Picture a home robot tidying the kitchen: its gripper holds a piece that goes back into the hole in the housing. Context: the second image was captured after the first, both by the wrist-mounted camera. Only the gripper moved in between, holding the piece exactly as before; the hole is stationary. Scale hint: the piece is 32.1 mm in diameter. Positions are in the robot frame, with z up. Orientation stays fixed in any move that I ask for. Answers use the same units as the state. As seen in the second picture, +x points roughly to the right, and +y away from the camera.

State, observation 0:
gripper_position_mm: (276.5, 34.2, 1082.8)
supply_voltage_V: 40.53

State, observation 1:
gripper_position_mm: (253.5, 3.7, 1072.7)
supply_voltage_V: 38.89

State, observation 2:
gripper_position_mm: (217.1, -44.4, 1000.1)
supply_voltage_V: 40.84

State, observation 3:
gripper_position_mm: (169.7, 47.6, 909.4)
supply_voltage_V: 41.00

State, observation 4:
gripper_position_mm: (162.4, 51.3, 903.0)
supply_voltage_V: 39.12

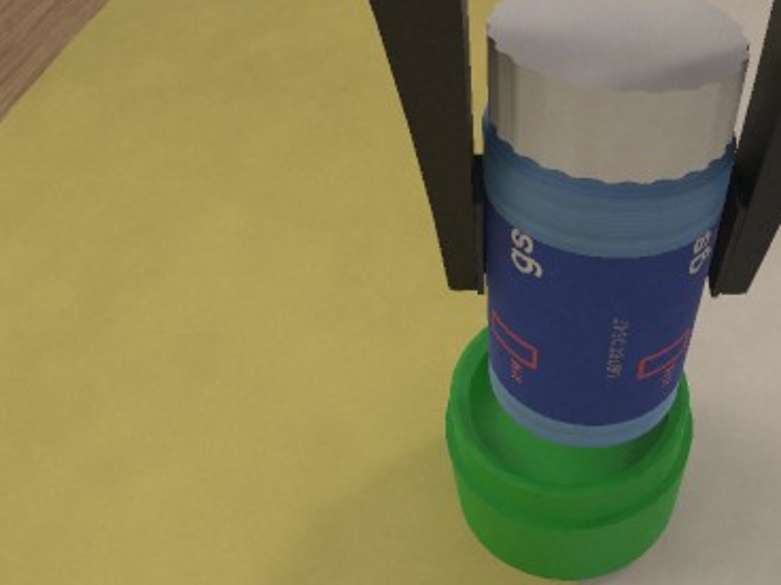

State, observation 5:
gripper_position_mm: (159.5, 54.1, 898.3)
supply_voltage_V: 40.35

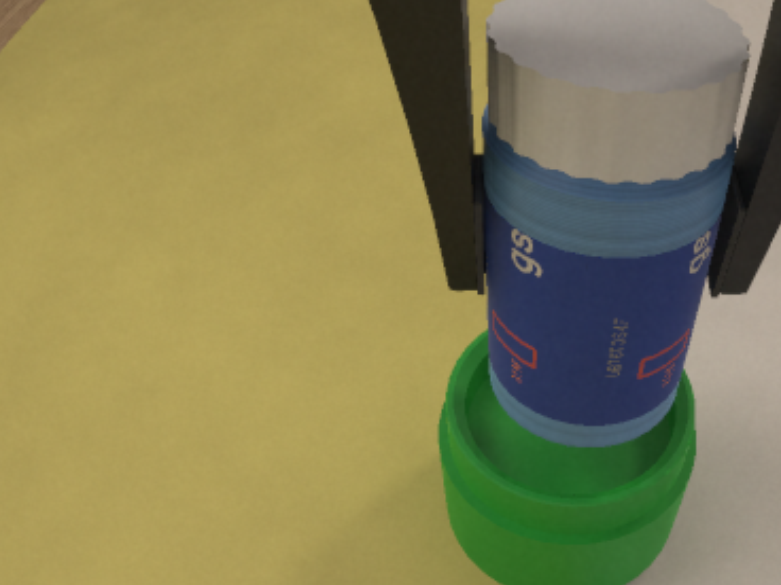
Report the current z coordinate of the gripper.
898.3
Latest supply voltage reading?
40.35 V
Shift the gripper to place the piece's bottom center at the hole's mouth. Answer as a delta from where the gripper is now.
(-1.5, 1.3, -7.4)
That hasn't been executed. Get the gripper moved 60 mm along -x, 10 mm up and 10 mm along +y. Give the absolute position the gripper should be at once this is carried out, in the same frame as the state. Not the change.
(99.5, 64.1, 908.3)
